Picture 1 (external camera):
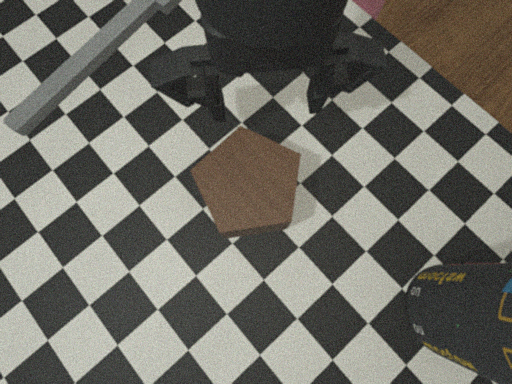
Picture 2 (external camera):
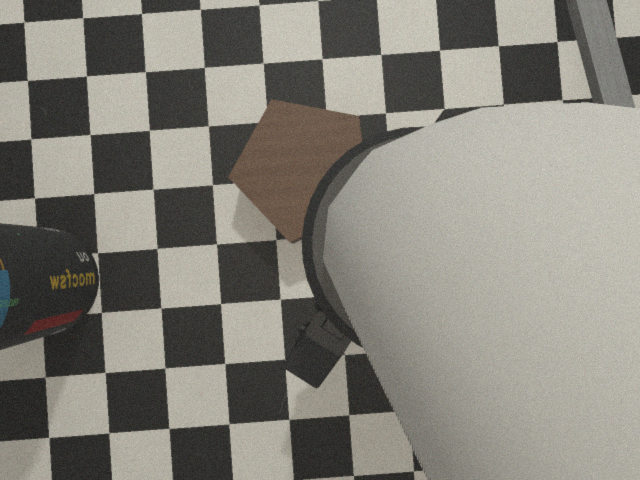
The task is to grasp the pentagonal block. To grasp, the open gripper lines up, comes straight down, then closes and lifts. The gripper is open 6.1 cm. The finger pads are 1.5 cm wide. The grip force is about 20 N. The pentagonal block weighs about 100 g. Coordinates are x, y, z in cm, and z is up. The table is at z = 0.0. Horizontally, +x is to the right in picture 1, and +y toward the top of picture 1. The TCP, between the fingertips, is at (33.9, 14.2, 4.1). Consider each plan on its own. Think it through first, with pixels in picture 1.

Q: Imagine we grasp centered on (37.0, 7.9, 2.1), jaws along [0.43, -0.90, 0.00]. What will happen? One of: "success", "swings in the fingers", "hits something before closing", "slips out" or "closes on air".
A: Open fingertips: (289, 161) and (326, 232)
Their height above the table: 2.1 cm
Way in: a finger hits the pentagonal block at (277, 149).
Answer: hits something before closing

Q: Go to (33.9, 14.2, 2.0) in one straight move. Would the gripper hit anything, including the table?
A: Path of the gripper's tip: (266, 107) to (265, 120)
Height above the table: 4.1 cm to 2.0 cm
Nothing is in the way.
Answer: No.

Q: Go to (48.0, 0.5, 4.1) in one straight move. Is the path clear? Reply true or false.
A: Path of the gripper's tip: (266, 107) to (494, 303)
Height above the table: 4.1 cm to 4.1 cm
After 1.0 cm, a finger hits the pentagonal block at (235, 130).
Answer: false
